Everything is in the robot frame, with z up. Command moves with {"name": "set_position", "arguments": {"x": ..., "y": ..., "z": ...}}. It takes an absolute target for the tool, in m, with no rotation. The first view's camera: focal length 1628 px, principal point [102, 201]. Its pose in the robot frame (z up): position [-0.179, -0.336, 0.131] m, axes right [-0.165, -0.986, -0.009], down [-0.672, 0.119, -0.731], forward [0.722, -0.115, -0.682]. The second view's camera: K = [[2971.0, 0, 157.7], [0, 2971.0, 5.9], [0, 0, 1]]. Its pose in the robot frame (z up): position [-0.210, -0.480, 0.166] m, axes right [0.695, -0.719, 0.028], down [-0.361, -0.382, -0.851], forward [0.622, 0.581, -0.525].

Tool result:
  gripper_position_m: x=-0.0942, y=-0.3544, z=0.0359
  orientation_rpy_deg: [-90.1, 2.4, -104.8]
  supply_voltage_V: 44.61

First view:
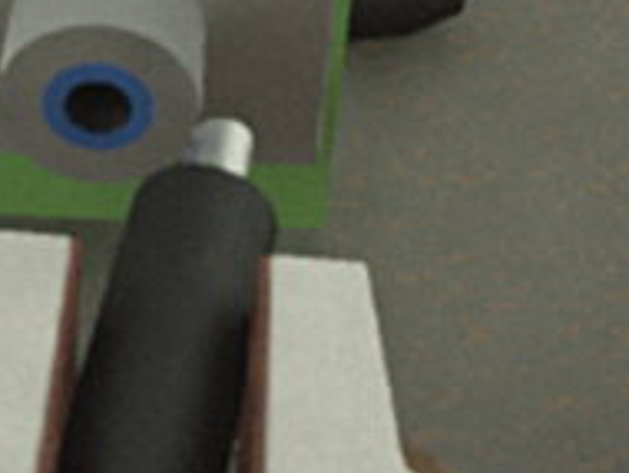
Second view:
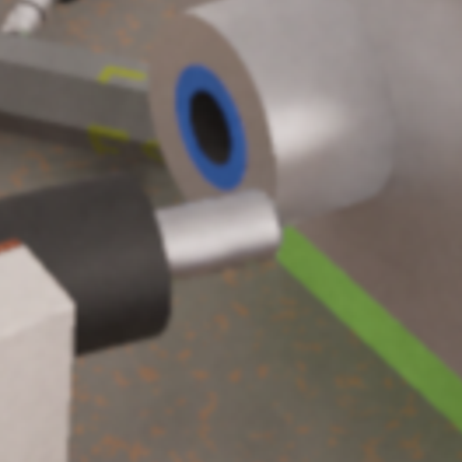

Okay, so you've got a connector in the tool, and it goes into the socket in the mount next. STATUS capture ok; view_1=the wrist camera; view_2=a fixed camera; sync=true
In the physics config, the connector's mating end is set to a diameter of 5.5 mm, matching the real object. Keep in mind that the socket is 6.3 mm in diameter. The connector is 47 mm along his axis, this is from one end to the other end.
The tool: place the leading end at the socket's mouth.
{"name": "set_position", "arguments": {"x": -0.0896, "y": -0.3438, "z": 0.0371}}
